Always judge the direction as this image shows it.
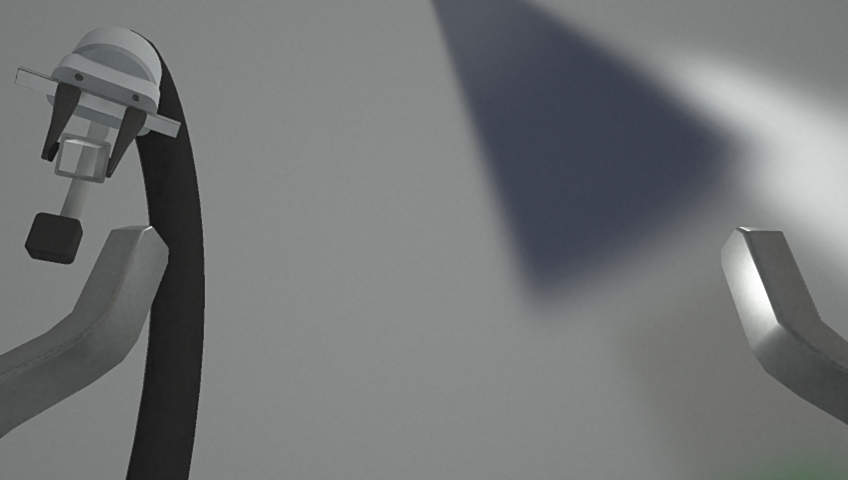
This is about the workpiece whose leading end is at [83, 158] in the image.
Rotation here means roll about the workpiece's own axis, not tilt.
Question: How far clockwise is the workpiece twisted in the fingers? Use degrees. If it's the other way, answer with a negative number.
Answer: -6

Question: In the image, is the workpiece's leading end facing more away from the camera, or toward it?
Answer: toward

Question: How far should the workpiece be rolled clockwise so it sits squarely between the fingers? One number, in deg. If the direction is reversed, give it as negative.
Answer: 6
